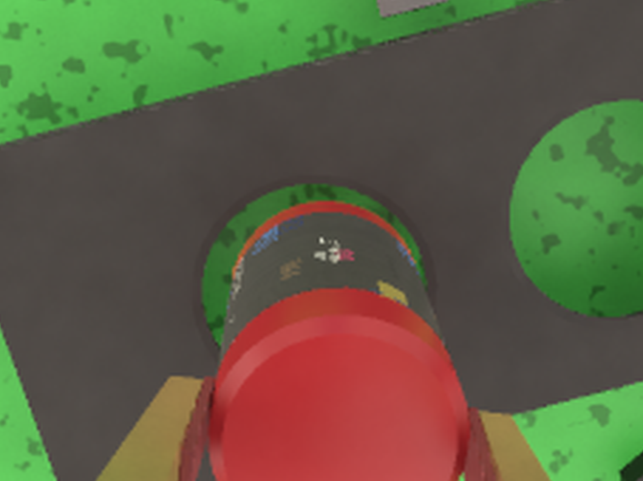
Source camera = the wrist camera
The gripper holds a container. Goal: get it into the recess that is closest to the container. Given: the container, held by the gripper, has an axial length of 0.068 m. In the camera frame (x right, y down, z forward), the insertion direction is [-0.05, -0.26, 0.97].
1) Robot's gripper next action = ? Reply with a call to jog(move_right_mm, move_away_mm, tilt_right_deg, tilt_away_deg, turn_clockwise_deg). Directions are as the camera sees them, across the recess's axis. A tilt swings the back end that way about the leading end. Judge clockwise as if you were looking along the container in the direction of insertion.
jog(-2.1, 1.8, -1, 0, 0)
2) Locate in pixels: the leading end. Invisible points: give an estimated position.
(325, 289)
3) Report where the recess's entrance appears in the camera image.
(314, 294)
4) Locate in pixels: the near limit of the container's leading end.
(321, 208)
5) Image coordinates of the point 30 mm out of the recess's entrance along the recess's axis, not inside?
(316, 350)
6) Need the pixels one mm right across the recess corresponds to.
5.1
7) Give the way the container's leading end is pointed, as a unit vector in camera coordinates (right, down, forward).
[-0.07, -0.26, 0.96]
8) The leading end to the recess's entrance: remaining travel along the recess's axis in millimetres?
2 mm
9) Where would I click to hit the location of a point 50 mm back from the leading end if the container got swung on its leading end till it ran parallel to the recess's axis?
(331, 391)
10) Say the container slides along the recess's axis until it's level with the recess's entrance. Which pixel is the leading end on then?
(325, 285)
